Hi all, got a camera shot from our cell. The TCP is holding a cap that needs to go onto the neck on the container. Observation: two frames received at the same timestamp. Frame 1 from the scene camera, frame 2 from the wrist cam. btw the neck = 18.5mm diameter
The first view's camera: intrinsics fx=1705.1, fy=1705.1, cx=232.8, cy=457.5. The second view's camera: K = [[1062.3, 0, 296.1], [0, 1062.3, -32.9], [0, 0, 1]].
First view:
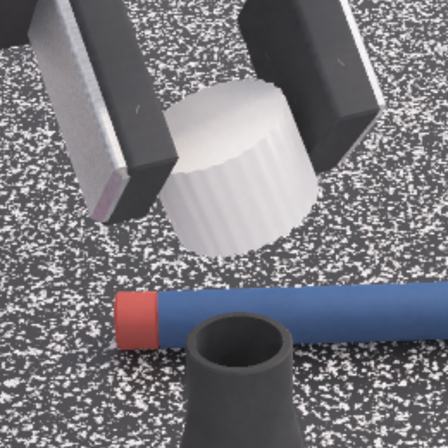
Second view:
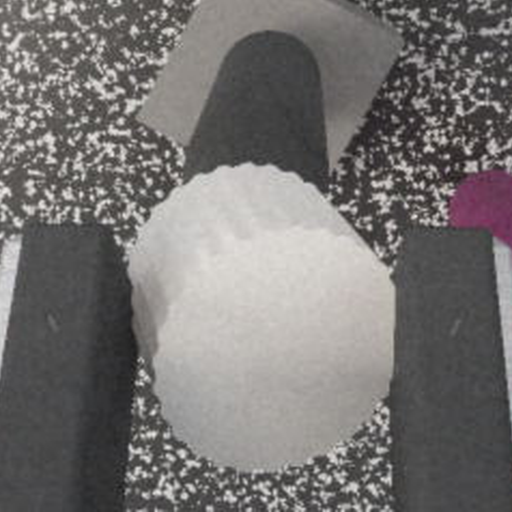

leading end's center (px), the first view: (247, 208)
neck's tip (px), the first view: (238, 341)
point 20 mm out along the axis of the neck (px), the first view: (236, 241)
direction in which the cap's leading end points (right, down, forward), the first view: [0.34, 0.70, 0.63]
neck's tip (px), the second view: (247, 230)
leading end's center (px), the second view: (237, 272)
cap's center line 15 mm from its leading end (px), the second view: (279, 345)
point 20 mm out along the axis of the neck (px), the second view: (238, 290)
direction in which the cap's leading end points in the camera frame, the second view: [-0.31, -0.17, 0.94]
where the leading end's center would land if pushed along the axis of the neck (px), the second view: (250, 188)
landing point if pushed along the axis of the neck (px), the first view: (250, 359)
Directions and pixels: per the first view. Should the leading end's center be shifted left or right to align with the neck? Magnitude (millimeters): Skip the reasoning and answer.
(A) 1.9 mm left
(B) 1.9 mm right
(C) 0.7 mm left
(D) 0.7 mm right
A
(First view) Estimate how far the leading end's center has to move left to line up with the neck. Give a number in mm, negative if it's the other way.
1.9
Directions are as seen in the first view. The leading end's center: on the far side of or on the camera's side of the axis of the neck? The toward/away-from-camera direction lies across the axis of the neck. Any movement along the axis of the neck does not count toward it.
camera's side
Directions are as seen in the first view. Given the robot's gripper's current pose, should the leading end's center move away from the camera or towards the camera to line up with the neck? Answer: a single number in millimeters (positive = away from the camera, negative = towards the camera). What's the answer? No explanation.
5.4
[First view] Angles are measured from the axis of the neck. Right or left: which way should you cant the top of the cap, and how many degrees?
Right, 19 degrees
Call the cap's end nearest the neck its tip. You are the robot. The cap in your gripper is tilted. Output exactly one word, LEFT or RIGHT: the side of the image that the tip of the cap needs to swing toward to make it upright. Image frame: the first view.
LEFT
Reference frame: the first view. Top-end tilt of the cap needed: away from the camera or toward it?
The top end needs tilting 3° away from the camera.
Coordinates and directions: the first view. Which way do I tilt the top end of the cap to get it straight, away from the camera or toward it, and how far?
Away from the camera, 3 degrees
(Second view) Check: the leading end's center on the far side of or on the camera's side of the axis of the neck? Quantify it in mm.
camera's side, 5.7 mm
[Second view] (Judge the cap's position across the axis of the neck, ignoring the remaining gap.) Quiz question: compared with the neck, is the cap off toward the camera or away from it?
Toward it
